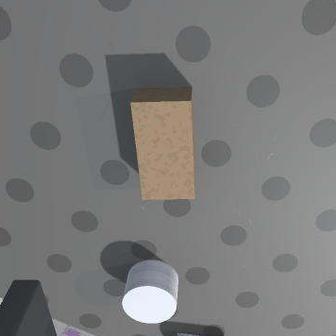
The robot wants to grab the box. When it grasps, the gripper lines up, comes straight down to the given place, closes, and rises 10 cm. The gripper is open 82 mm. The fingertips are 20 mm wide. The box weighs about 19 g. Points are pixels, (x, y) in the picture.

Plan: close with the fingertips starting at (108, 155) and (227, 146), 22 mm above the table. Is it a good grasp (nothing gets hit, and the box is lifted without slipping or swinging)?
Yes.
